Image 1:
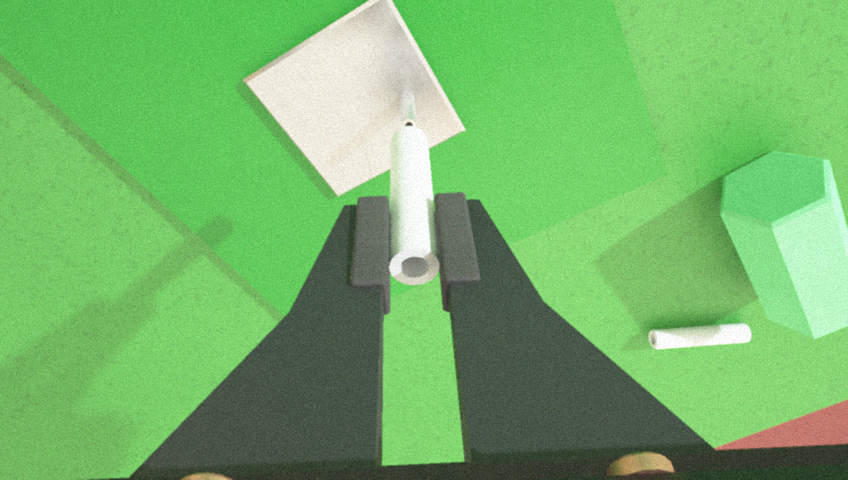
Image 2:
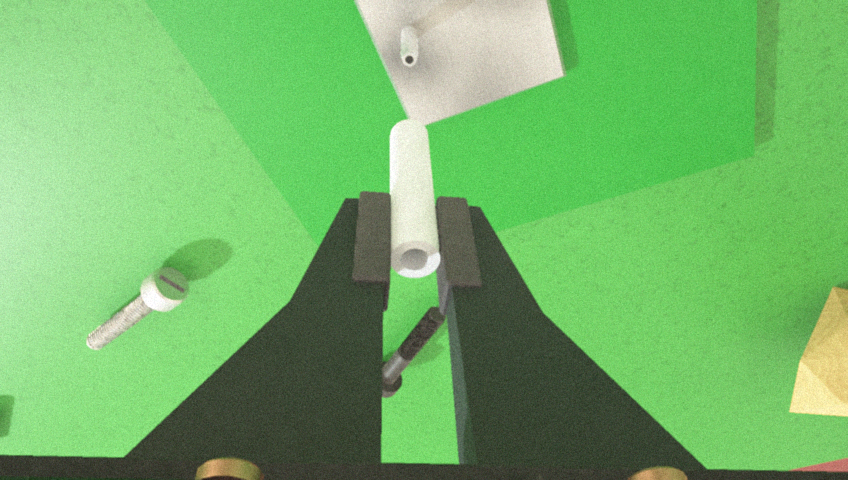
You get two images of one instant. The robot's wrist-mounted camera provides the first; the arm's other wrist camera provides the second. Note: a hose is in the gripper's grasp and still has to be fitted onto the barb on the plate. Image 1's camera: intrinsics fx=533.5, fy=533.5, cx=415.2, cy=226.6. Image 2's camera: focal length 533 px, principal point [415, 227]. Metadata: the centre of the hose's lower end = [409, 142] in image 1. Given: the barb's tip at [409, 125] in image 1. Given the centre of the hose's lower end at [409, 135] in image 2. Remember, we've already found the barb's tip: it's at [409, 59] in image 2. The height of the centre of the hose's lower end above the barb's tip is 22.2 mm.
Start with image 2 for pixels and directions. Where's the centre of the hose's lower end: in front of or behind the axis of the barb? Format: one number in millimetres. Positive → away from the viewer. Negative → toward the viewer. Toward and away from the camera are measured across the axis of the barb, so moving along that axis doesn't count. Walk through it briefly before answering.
Image 2: leading end at [409, 135], barb at [409, 59]
Image 1: leading end at [409, 142], barb at [409, 125]
Let g be the gap along the axis, d the offset away from image 2's camera, and s the offset to the right in image 2
s ≈ 0.0 mm
In image 2 it looks 15.5 mm out along the axis: 0.39 g + 0.92 d = 15.5
In image 1 it looks 3.6 mm out along the axis: 0.46 g - 0.89 d + 0.05 s = 3.6
Solving: g = 22.2 mm, d = 7.4 mm
Final answer: 7.4
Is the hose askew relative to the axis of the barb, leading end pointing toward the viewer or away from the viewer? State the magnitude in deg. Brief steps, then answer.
If it were straight, the hose would be seen about 31° from end-on
It's seen about 30° from end-on
Its tail end leans 31 - 30 = 1° toward the viewer, so its leading end points away from the viewer
Final answer: away, 1 degree
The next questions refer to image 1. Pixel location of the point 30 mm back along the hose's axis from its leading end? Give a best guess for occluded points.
[412, 231]
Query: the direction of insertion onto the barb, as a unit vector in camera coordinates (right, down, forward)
[-0.05, -0.61, 0.79]
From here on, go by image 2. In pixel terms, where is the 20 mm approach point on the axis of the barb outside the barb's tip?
[409, 99]
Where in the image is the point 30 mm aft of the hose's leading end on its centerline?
[413, 223]
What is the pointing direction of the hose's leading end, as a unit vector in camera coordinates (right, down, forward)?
[-0.03, -0.63, 0.77]
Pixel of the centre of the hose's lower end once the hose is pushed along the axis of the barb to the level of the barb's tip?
[409, 88]
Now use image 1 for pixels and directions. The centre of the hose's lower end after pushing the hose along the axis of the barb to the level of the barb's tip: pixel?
[405, 98]
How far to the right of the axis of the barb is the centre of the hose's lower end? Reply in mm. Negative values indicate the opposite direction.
-0.4
